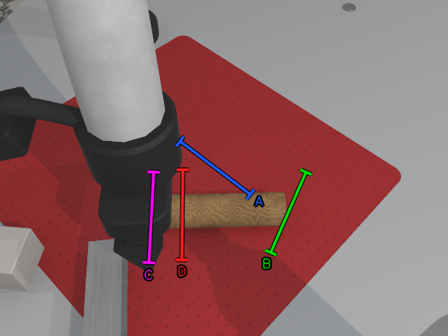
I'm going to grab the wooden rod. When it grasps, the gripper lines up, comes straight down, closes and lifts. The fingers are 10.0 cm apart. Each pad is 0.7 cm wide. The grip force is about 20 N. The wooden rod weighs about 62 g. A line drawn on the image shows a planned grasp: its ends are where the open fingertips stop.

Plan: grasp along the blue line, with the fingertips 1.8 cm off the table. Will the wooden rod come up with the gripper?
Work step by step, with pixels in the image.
Open fingertips: (180, 141) and (250, 194)
Way in: a finger hits the wooden rod at (253, 194).
Answer: No.
